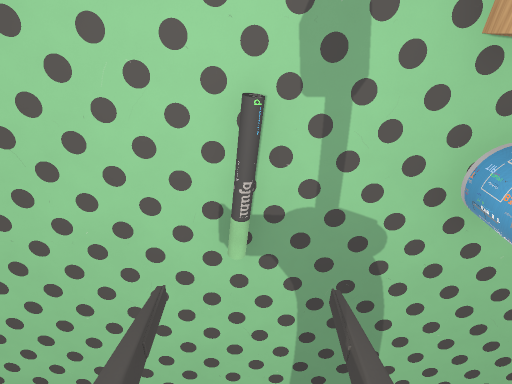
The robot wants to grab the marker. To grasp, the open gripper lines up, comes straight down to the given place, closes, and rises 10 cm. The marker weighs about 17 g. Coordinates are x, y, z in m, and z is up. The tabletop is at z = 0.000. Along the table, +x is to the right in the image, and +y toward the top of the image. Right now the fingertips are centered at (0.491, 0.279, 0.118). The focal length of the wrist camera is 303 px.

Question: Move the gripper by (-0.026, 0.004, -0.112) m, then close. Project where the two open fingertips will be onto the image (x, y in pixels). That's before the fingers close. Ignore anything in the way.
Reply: (169, 181) and (267, 183)

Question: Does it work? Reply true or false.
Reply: true
